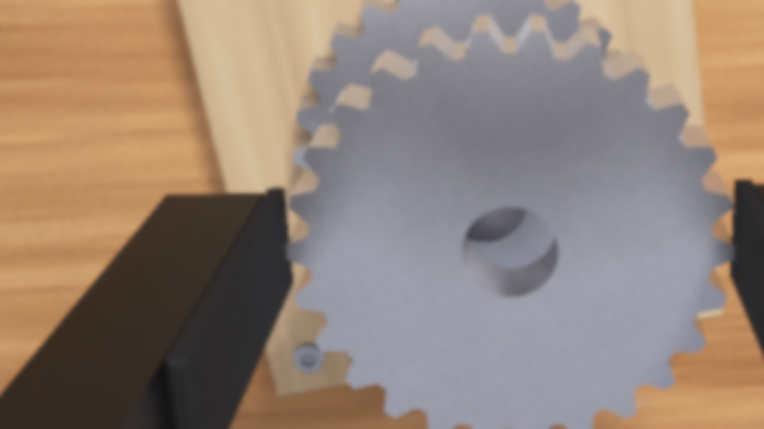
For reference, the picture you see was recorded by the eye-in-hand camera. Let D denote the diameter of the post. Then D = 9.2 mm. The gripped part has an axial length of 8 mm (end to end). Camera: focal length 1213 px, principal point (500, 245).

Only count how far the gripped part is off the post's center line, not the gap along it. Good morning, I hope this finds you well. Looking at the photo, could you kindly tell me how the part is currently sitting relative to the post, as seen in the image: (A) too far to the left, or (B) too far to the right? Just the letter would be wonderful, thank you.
B
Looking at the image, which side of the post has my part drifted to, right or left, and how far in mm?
Right, 1.9 mm
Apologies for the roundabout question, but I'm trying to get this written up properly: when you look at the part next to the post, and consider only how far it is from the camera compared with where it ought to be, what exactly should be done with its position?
Move it closer to the camera
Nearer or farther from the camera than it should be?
farther
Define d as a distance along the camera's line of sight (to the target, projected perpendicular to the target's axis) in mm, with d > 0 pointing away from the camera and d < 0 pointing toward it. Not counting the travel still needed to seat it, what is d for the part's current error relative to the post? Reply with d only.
0.7
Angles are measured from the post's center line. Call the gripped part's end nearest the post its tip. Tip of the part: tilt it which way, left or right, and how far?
5.9° to the left
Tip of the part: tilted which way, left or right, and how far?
5.9° to the right
